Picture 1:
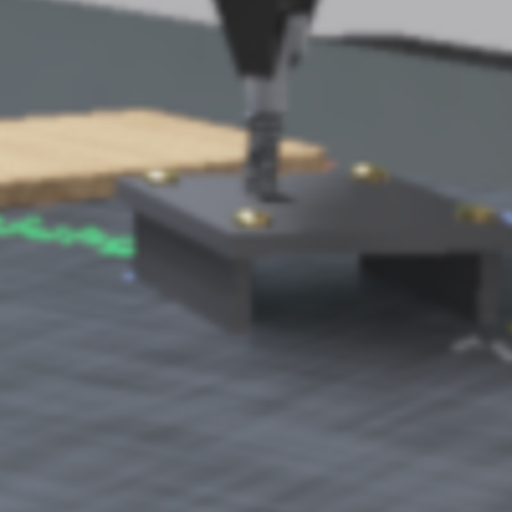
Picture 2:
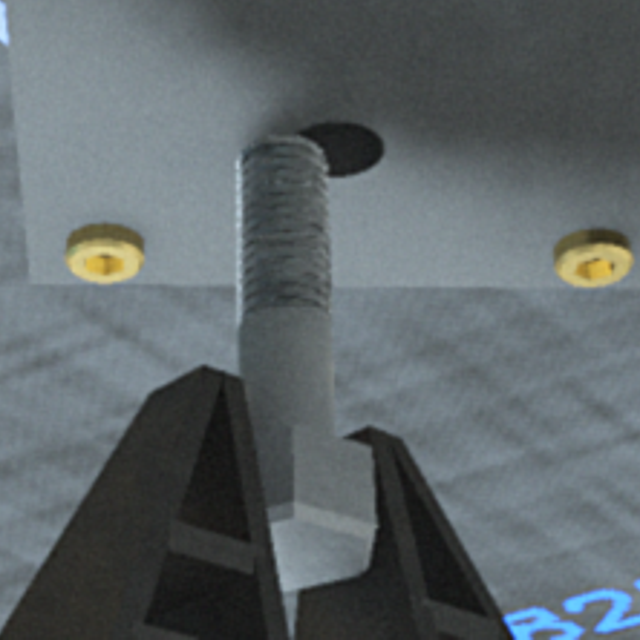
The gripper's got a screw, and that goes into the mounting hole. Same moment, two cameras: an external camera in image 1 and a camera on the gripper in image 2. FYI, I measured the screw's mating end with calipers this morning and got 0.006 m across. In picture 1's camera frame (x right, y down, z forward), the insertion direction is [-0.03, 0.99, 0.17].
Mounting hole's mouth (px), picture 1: (273, 198)
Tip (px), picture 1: (258, 193)
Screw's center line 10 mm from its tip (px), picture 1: (264, 128)
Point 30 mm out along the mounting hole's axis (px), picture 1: (284, 2)
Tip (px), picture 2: (282, 160)
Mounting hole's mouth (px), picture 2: (335, 150)
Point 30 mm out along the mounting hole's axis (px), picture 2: (356, 597)
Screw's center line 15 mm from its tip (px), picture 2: (285, 359)
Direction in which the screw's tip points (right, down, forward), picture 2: [-0.01, -0.73, 0.68]
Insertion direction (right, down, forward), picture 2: [-0.02, -0.76, 0.65]
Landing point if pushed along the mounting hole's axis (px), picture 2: (282, 156)
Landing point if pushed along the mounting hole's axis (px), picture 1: (258, 194)
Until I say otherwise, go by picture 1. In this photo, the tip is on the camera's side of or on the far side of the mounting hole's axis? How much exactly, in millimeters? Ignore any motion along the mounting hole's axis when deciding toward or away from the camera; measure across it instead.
2.8 mm to the far side
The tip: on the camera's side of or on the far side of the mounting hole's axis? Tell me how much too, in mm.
2.8 mm to the far side
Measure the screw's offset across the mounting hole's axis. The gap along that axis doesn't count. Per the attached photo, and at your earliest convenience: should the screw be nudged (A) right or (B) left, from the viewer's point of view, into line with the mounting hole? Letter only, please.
A
